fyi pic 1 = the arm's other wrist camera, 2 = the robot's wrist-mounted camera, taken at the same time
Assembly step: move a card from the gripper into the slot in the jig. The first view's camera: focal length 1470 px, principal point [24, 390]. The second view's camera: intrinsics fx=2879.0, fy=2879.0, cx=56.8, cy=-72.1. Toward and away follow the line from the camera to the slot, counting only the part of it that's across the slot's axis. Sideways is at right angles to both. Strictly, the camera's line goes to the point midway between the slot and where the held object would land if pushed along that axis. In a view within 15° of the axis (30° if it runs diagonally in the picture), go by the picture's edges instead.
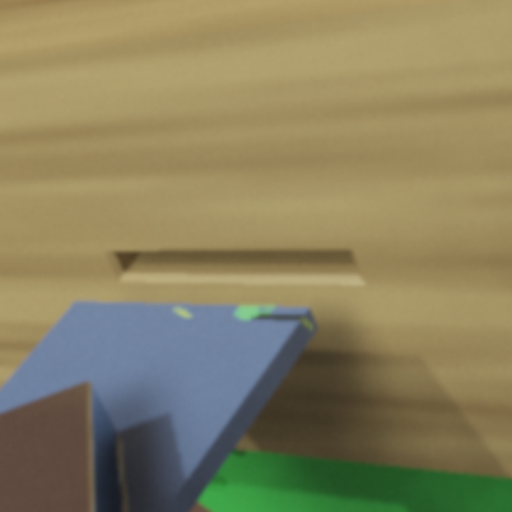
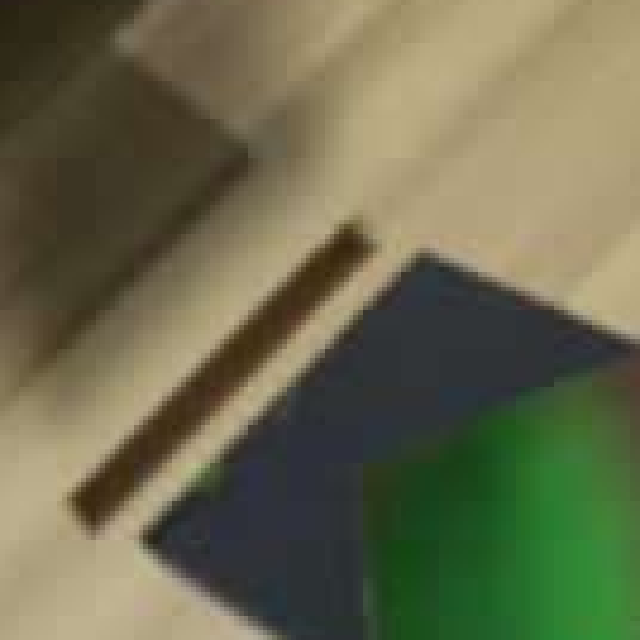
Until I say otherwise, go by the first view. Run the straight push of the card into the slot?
Yes. It's lined up and straight, so guide it straight in.
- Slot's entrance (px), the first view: [226, 266]
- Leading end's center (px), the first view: [190, 312]
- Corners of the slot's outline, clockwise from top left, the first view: [110, 255], [347, 255], [356, 279], [121, 277]
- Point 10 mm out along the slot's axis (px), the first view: [168, 341]
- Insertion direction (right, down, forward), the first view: [0.54, -0.65, 0.53]
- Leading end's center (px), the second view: [287, 401]
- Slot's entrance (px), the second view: [226, 370]
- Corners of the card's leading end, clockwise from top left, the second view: [419, 247], [434, 272], [151, 560], [133, 536]
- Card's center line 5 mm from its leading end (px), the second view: [339, 428]
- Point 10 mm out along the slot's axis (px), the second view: [325, 423]
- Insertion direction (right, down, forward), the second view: [-0.51, -0.17, 0.84]
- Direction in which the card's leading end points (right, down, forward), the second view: [-0.51, -0.17, 0.84]
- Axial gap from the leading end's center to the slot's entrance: 6 mm
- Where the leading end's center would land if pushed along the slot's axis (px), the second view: [227, 368]
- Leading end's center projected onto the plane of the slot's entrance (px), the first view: [225, 266]
